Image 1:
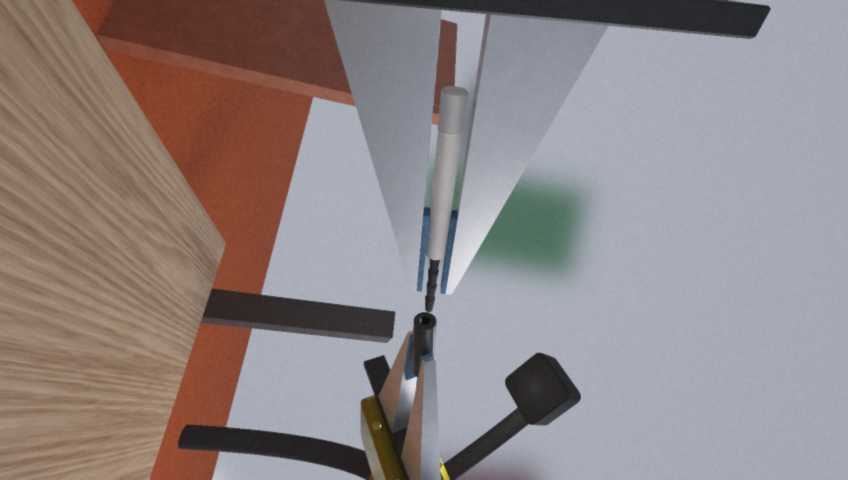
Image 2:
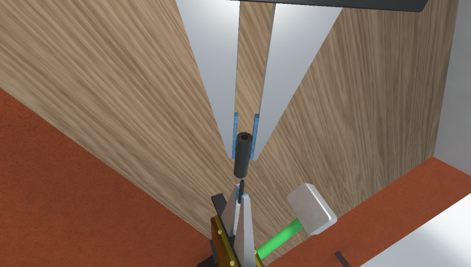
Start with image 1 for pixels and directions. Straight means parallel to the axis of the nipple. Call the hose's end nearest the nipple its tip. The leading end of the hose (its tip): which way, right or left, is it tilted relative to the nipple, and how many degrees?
Left, 2°
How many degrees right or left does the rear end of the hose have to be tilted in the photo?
2° left.
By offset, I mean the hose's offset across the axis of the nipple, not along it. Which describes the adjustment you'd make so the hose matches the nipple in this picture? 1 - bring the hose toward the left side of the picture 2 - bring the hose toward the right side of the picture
2
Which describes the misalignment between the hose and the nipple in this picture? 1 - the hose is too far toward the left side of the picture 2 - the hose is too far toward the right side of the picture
1
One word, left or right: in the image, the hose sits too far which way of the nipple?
left
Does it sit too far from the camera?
Yes.
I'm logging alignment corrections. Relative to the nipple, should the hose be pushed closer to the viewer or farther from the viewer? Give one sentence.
It should be pushed closer to the viewer.
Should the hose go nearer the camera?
Yes
